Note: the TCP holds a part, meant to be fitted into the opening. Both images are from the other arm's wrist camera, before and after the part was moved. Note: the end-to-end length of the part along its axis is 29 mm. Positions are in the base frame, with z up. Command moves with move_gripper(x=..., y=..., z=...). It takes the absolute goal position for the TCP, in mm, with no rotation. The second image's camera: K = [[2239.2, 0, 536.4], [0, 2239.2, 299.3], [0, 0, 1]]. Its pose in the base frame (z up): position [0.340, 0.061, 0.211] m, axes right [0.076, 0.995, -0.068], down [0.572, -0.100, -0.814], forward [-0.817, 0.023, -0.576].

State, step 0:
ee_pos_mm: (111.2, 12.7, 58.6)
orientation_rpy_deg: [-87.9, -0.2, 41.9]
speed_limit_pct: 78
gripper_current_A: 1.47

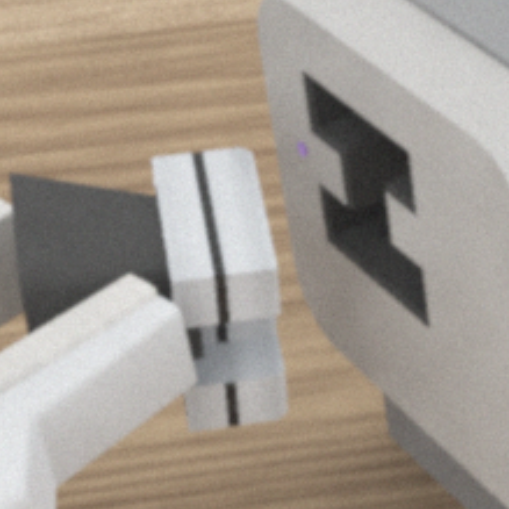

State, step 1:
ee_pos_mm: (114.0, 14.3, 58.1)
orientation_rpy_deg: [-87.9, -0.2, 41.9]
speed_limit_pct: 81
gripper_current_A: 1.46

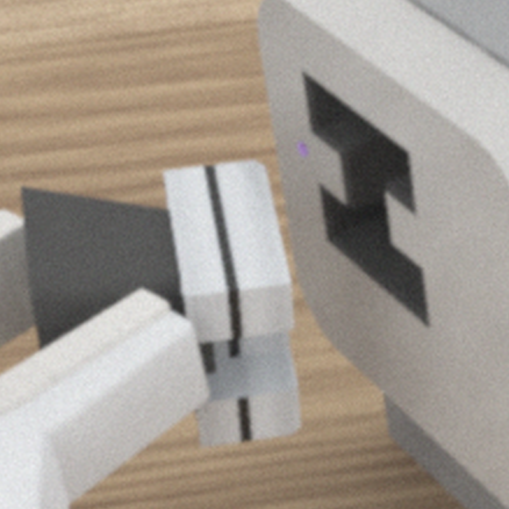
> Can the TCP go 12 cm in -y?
move_gripper(x=114.0, y=-105.7, z=58.1)
